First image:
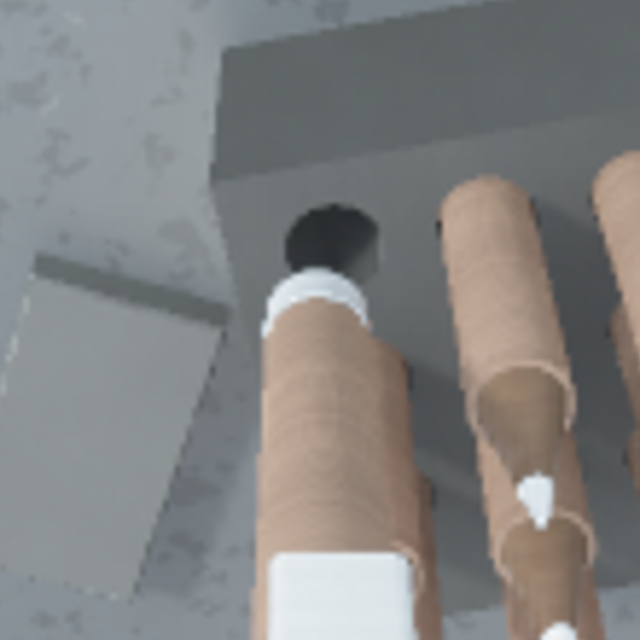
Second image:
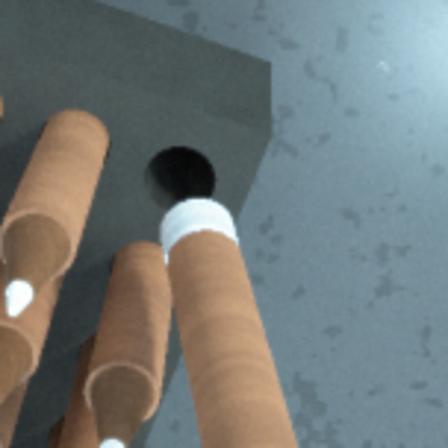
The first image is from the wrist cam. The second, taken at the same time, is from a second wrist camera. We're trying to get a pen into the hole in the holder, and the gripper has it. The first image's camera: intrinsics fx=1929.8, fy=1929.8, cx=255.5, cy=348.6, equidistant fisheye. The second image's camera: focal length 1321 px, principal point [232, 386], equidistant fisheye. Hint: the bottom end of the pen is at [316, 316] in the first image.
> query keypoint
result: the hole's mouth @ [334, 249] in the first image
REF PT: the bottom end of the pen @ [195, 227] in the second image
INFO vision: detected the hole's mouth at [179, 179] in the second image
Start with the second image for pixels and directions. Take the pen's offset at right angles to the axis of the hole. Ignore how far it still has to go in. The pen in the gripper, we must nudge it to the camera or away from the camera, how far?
Away from the camera, 0.9 mm.

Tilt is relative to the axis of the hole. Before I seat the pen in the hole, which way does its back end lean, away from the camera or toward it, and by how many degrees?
Away from the camera, by 5 degrees.

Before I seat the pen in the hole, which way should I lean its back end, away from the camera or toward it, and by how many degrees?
Toward the camera, by 5 degrees.

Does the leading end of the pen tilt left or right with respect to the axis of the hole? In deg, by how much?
Left, 10 deg

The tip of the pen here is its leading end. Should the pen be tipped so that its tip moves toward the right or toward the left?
Its tip should move toward the right.
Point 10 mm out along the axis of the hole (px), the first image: [336, 294]
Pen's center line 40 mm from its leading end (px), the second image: [238, 400]
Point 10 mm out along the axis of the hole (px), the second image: [176, 205]
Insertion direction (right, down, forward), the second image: [0.02, -0.51, 0.86]
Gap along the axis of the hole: 19.0 mm
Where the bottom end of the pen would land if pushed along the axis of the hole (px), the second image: [201, 177]
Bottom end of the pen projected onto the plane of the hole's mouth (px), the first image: [315, 228]

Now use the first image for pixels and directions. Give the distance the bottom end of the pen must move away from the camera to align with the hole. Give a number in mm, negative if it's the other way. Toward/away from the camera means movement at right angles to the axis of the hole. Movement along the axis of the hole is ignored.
+2.6

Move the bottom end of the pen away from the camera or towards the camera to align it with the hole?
Away
